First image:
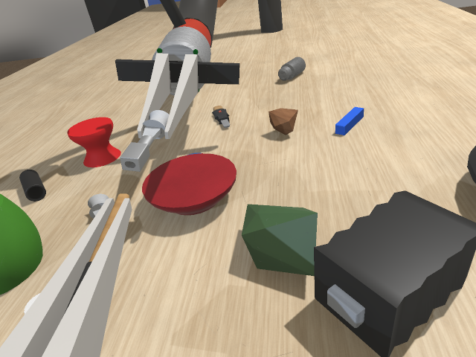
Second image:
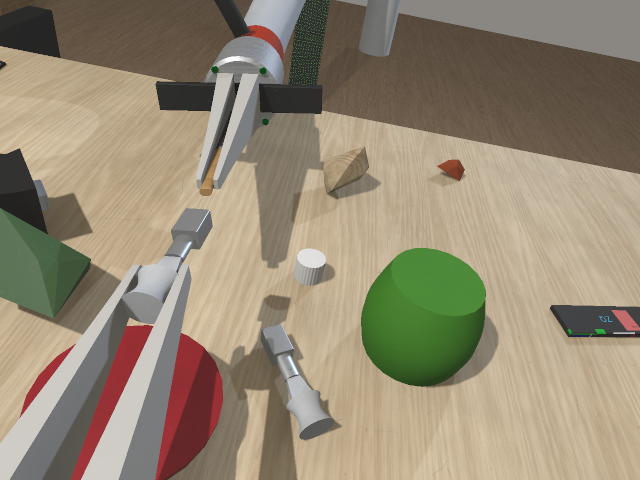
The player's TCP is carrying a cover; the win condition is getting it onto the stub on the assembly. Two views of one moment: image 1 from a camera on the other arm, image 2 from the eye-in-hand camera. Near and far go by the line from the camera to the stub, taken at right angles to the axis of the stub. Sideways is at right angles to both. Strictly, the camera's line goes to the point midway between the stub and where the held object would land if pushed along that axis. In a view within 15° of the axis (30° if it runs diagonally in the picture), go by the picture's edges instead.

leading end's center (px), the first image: (130, 164)
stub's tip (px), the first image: (123, 196)
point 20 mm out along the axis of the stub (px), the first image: (132, 175)
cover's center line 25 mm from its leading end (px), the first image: (144, 143)
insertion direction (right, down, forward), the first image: [0.00, 0.59, -0.81]
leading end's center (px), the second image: (199, 217)
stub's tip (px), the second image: (205, 192)
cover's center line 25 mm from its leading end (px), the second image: (179, 250)
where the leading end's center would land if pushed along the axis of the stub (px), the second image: (210, 187)
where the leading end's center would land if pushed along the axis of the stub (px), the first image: (117, 192)
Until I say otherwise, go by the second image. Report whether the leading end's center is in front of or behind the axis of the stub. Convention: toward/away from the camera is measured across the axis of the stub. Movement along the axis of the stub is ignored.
in front
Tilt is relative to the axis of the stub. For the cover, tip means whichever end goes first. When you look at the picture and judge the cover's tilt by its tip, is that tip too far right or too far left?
The tip is too far right.
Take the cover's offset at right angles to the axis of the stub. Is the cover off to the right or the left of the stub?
It's off to the right.
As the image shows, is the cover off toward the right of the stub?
Yes
